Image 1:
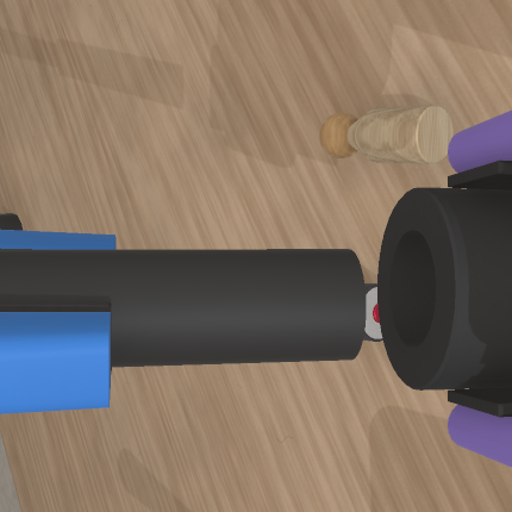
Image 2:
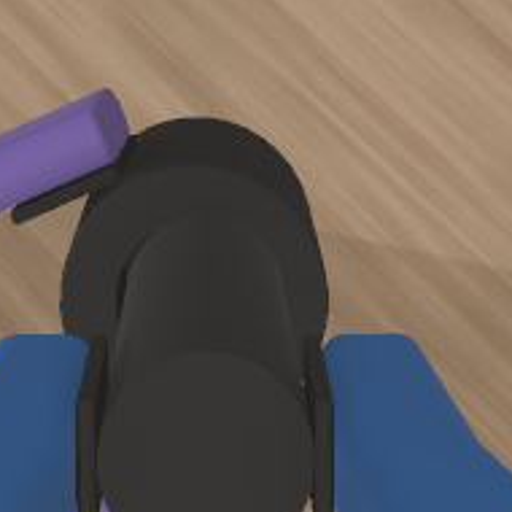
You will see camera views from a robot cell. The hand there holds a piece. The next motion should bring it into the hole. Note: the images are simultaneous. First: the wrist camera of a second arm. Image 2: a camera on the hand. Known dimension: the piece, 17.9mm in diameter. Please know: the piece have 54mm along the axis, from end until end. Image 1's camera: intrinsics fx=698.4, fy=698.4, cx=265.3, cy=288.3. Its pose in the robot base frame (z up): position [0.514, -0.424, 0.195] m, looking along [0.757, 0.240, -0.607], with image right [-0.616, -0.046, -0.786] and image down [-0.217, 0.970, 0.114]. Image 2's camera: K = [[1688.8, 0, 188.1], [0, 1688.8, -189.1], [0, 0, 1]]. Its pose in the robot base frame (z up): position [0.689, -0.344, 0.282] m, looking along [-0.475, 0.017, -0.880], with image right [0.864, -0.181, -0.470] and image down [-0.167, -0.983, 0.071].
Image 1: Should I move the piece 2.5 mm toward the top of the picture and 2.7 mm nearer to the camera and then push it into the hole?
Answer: Yes. It's already straight, so go ahead.
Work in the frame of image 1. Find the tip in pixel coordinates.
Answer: (348, 304)
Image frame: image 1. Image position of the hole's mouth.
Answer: (411, 288)
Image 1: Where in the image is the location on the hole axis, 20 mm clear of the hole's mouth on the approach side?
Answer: (288, 288)
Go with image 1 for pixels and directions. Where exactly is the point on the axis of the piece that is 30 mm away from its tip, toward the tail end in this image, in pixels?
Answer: (160, 307)
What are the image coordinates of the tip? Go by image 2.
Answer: (204, 293)
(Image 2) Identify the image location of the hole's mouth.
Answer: (194, 300)
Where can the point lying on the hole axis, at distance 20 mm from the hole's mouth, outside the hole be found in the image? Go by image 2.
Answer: (191, 352)
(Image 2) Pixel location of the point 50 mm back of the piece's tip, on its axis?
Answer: (205, 445)
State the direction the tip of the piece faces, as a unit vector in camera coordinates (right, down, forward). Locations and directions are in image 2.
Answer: [0.01, 0.03, 1.00]
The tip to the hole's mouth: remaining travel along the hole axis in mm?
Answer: 9.5 mm
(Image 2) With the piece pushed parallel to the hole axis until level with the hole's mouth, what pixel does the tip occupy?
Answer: (205, 272)
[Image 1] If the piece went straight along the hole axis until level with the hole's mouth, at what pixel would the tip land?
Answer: (404, 304)
